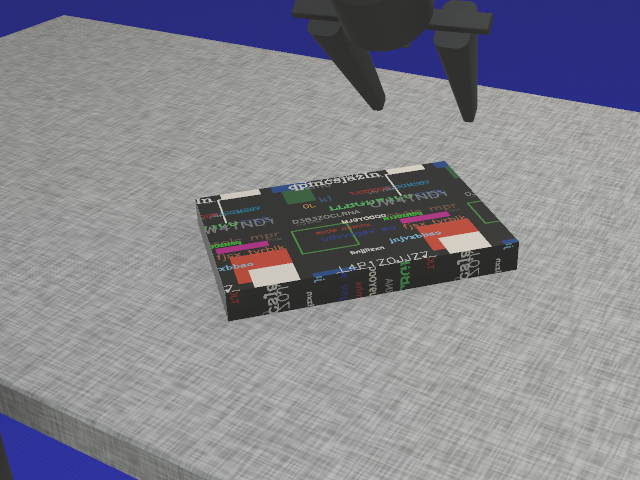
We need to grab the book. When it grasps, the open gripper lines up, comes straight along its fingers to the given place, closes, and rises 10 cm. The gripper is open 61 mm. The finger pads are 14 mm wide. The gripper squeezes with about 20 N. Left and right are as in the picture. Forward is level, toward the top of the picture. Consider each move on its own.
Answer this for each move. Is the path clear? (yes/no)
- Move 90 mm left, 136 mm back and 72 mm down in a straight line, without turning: no
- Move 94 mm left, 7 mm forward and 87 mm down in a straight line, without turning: no
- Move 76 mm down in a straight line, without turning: no
